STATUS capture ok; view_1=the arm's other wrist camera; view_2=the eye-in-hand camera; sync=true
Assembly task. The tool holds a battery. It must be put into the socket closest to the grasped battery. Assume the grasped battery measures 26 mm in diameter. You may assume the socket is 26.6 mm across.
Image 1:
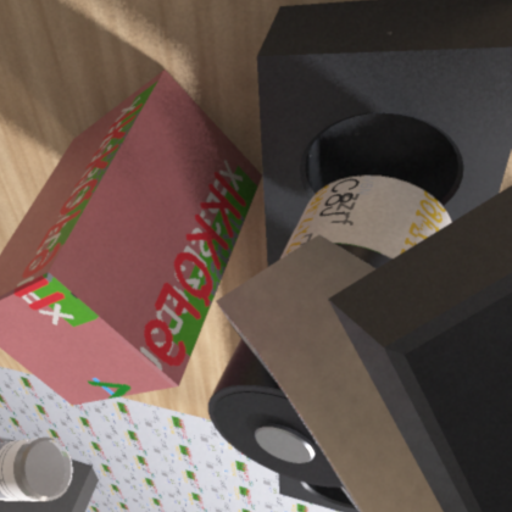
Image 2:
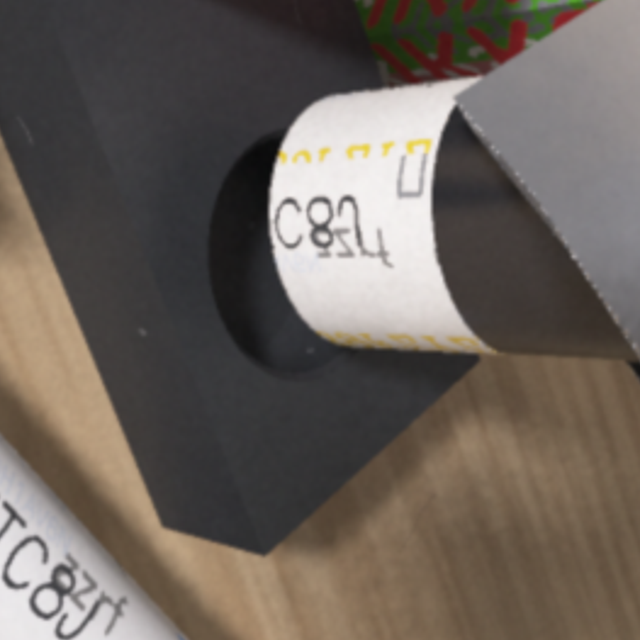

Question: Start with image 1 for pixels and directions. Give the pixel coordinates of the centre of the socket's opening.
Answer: (376, 173)
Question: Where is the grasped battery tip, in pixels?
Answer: (374, 229)
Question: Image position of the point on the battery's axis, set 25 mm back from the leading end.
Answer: (334, 323)
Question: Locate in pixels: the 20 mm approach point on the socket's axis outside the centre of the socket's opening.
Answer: (357, 246)
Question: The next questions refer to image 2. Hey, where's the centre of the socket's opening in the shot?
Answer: (303, 253)
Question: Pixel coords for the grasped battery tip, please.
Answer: (349, 219)
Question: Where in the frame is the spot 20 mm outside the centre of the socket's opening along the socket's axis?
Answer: (449, 254)
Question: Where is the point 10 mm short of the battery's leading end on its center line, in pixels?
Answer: (432, 216)
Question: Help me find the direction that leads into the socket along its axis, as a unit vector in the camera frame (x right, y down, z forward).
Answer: [-0.58, 0.07, 0.81]
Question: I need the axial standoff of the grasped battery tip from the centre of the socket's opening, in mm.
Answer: 10.3
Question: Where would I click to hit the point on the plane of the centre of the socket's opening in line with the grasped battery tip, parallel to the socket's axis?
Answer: (279, 220)
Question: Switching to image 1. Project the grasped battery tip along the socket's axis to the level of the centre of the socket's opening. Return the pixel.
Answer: (383, 193)
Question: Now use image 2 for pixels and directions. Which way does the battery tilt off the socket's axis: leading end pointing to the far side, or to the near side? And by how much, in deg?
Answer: 6° to the near side
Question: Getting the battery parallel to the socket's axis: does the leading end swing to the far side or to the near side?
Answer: Far side
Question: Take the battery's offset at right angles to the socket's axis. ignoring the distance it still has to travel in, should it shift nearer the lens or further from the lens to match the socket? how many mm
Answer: further from the lens, 3.6 mm
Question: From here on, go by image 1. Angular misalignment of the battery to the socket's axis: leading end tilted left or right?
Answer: Right
